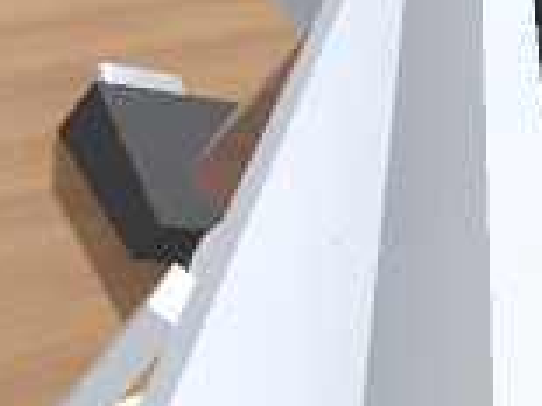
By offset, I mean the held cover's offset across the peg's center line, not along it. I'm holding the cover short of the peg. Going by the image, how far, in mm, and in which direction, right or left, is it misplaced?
1.3 mm, left
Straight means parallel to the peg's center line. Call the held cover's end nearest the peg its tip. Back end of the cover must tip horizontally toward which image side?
Left
